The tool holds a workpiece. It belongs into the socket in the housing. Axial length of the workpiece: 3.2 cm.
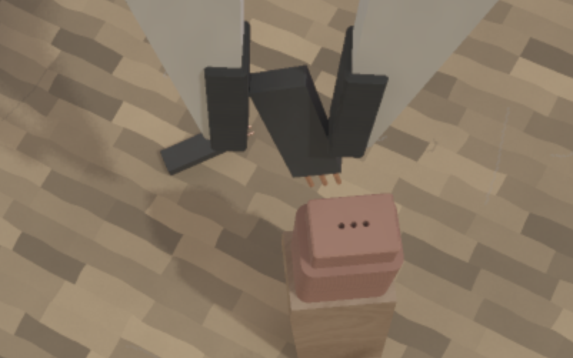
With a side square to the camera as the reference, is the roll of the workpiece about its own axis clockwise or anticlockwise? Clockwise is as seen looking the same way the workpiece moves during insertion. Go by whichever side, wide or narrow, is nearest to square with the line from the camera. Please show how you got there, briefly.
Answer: Across its tip, its midline runs from [309, 185] to [341, 182]
Square to the camera, that would run from [310, 190] to [340, 176]
So it's rolled about 24° clockwise
Answer: Clockwise
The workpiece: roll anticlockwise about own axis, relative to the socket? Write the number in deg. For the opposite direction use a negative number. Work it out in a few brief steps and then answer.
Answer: Across its tip, its midline runs from [309, 185] to [341, 182]
Matched to the socket, that would run from [309, 187] to [341, 179]
So it's rolled about 8° clockwise
Answer: -8
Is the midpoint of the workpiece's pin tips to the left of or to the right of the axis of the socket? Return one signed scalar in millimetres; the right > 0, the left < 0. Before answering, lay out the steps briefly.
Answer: Tip at [325, 183], socket at [353, 224]
Gap along the axis ≈ 21.6 mm
Pushed straight in, it lands at [315, 228]
Its miss has a component of 36.1 px to the left
Scale that way ≈ 4.82 px/mm
Offset = 36.1 / 4.82 = 7.5 mm
Answer: -7.5
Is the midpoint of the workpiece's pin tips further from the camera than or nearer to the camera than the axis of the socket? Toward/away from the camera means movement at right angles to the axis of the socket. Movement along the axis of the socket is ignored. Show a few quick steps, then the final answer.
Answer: Tip at [325, 183], socket at [353, 224]
Gap along the axis ≈ 21.6 mm
Pushed straight in, it lands at [315, 228]
Its miss has a component of 14.2 px nearer to the camera
Scale that way ≈ 4.49 px/mm
Offset = 14.2 / 4.49 = 3.2 mm
Answer: Nearer
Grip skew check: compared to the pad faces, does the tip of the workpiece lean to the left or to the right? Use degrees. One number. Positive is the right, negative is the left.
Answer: 18
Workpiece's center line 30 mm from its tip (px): [280, 87]
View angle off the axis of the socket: 24 degrees
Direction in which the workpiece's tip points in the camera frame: [0.32, 0.29, 0.90]
